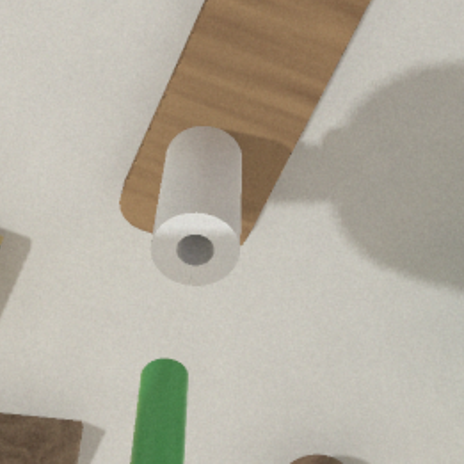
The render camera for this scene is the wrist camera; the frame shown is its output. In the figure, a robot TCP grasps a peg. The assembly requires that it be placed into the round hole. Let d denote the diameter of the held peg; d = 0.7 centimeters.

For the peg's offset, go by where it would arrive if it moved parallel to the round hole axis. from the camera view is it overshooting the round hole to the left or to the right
to the left
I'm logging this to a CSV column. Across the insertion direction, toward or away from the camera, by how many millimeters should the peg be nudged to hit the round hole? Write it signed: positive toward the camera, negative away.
-8.4
